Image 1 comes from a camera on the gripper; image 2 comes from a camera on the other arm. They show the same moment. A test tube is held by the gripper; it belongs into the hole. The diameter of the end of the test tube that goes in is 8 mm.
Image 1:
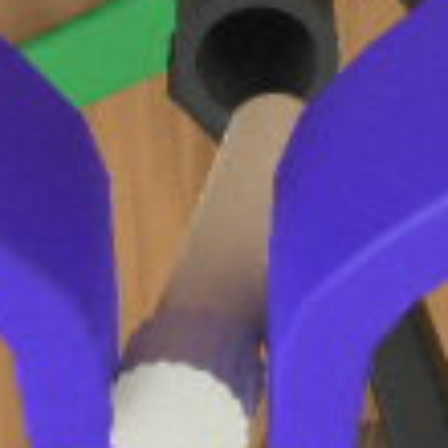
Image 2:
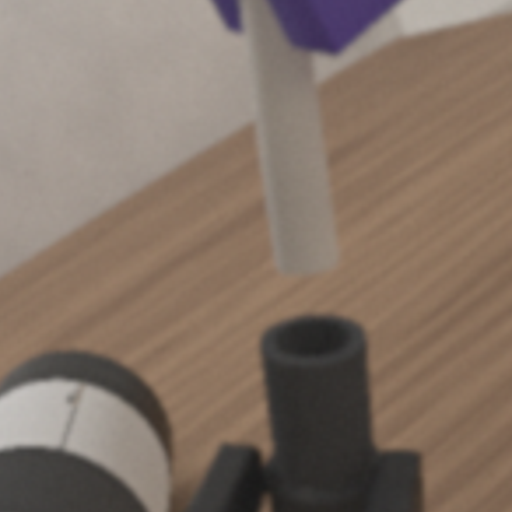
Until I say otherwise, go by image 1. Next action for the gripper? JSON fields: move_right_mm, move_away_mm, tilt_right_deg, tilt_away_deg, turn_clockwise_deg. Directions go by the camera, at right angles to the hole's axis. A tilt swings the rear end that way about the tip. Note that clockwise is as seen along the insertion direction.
{"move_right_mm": -1.4, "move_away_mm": -0.8, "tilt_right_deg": 11, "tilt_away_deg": 4, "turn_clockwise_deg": 0}
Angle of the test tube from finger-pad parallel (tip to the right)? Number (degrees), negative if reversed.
11
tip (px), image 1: (277, 134)
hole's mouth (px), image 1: (257, 62)
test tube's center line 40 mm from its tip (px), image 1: (180, 407)
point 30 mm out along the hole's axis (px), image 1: (267, 257)
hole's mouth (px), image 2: (312, 338)
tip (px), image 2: (308, 267)
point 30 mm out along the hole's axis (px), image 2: (296, 117)
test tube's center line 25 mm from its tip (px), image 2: (281, 69)
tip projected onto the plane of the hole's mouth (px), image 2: (315, 343)
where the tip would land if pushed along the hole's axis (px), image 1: (273, 69)
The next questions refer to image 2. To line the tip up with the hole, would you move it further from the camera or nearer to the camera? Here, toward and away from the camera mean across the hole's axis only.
further
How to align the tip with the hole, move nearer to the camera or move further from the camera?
further
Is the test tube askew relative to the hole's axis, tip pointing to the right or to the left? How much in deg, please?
right, 4°
